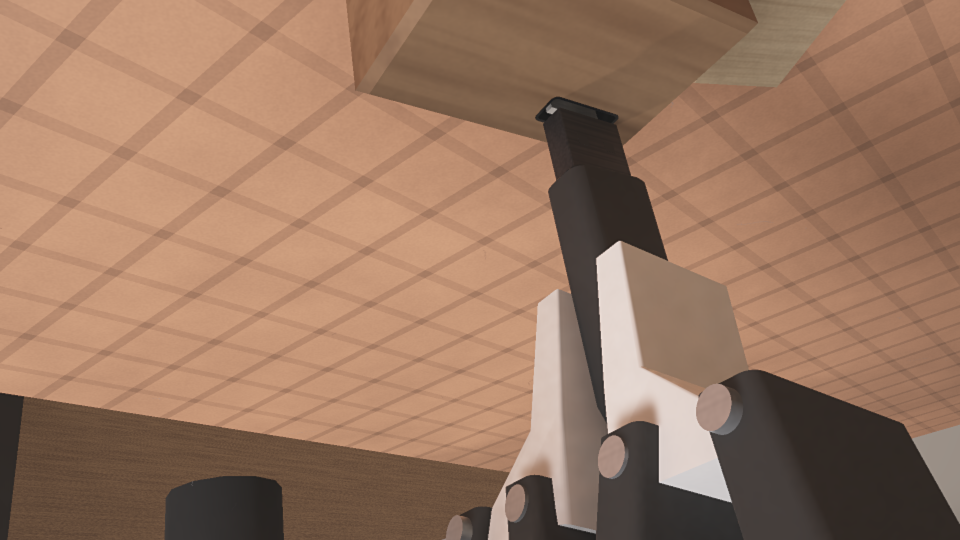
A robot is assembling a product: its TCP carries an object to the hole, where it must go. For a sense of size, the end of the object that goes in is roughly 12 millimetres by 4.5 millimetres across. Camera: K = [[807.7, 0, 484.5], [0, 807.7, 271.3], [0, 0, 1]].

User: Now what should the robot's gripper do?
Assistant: It's lined up and straight, so slide it straight in.
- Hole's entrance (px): [577, 117]
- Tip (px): [579, 123]
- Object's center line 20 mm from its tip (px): [607, 229]
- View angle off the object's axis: 53.4°
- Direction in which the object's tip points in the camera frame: [-0.15, -0.87, 0.47]
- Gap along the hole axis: 1.2 mm
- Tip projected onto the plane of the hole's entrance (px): [578, 117]
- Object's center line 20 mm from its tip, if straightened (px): [608, 230]
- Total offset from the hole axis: 0.2 mm
